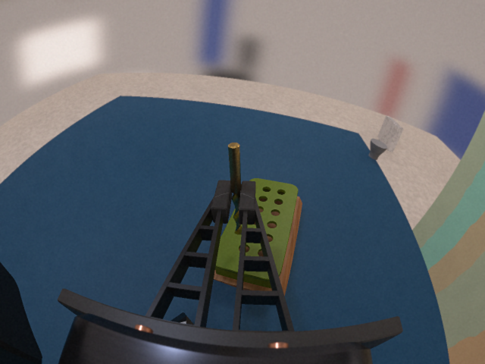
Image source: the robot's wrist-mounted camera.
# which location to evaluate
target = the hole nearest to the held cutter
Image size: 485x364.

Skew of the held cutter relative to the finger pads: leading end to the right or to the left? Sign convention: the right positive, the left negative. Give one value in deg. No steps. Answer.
1

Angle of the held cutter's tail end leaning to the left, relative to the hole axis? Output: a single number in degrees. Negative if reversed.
1

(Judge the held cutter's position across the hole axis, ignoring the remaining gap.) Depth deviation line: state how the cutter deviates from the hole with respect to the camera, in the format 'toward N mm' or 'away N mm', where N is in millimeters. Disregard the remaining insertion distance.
away 3.0 mm

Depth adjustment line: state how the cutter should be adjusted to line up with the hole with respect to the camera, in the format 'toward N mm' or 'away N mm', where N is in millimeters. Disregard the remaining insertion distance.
toward 3.0 mm

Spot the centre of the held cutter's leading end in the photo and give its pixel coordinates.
(238, 233)

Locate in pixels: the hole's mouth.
(244, 248)

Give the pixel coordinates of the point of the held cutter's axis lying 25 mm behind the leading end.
(236, 202)

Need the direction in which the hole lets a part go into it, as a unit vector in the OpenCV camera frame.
[0.01, 0.80, 0.60]

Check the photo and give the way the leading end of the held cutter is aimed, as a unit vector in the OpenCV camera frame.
[0.02, 0.81, 0.58]

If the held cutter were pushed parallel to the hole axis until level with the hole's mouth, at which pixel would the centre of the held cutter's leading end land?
(239, 244)

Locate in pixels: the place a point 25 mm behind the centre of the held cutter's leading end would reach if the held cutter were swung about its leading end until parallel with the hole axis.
(237, 203)
